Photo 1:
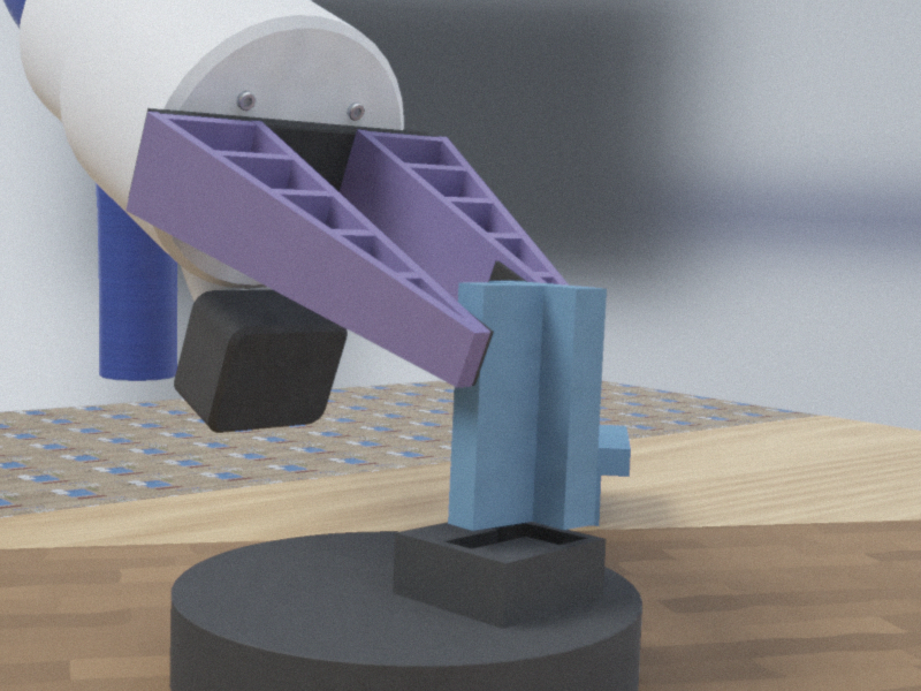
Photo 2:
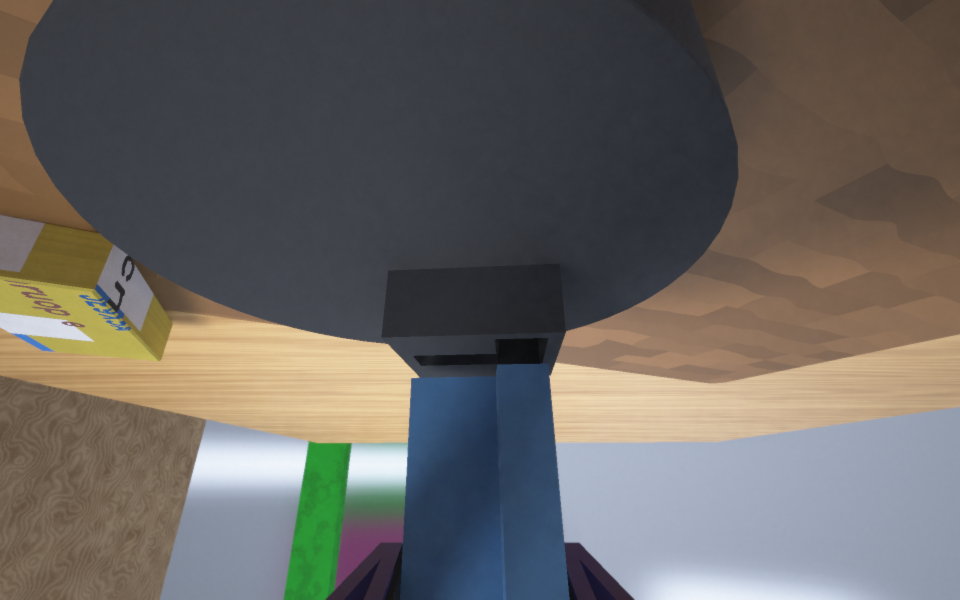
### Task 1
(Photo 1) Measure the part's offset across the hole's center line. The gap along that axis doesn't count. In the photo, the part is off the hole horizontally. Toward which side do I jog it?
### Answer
The left side
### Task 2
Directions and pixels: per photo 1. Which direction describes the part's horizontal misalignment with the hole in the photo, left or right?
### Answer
Right
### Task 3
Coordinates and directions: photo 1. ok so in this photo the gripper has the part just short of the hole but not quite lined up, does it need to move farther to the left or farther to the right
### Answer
farther to the left
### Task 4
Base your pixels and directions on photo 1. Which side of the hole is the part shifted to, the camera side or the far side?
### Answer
The camera side, 2 mm.
